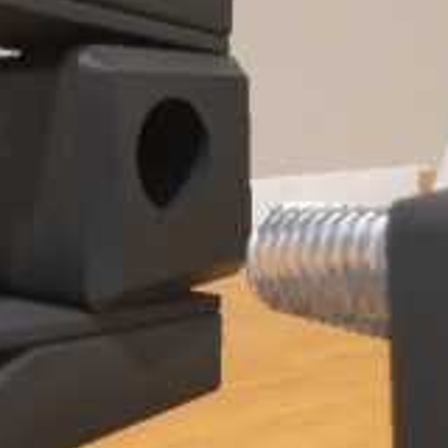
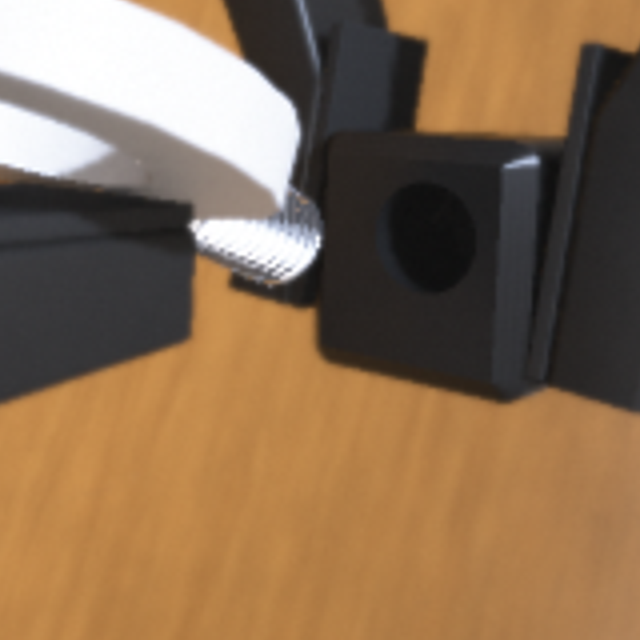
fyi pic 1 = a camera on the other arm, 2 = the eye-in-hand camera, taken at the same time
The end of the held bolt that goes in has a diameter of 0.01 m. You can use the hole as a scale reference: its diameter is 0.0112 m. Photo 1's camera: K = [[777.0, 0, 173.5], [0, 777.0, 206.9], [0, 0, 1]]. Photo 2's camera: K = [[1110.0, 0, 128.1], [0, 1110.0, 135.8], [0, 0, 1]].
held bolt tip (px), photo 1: (288, 257)
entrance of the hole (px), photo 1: (175, 155)
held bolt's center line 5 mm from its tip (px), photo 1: (327, 263)
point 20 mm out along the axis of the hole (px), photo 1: (371, 156)
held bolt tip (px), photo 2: (279, 236)
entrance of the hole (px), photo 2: (424, 237)
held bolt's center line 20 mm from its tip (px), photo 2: (157, 173)
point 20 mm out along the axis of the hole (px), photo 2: (309, 252)
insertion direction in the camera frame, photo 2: [0.69, 0.00, 0.72]
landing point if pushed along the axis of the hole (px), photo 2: (348, 229)
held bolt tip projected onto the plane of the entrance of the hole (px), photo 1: (178, 246)

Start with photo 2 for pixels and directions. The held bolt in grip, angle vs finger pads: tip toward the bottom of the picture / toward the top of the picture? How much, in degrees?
19° down

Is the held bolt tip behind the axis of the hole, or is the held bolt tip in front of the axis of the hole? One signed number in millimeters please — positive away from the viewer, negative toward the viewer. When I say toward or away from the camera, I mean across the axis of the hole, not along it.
8.6

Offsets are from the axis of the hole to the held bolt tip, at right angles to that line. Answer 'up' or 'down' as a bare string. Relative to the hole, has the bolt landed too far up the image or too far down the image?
up

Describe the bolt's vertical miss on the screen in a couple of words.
Too far up

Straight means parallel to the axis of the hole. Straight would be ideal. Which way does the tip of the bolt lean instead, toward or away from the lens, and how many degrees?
Away from the lens, 6°

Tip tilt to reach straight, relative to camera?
6° toward the camera.
